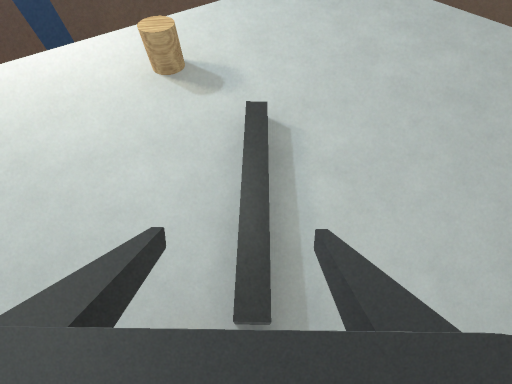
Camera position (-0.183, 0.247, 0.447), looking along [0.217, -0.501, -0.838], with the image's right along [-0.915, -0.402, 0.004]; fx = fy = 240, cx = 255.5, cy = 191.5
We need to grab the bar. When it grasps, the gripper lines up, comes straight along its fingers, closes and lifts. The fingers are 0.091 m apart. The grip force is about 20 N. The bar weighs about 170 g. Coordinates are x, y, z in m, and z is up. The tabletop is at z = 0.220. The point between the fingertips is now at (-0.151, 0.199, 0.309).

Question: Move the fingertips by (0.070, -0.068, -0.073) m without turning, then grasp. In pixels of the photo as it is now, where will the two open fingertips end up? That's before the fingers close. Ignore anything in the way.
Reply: (169, 184) and (254, 184)

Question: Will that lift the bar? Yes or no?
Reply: No

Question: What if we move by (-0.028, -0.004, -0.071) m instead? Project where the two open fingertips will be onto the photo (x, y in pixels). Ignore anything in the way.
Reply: (222, 278) and (330, 279)

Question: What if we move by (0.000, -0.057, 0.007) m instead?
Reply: (210, 163) and (339, 164)

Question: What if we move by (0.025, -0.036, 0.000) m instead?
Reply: (165, 180) and (294, 181)
